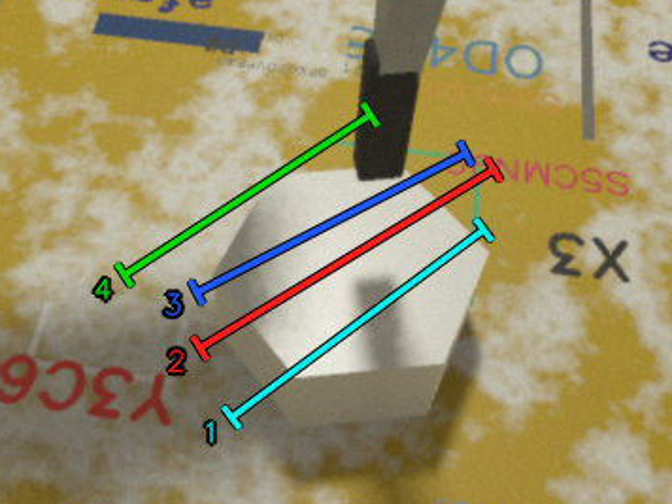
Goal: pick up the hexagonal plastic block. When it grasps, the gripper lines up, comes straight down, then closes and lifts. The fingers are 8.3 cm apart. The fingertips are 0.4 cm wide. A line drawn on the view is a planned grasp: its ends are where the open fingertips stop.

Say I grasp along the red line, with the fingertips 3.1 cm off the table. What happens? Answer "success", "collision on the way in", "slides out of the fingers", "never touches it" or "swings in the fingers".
never touches it
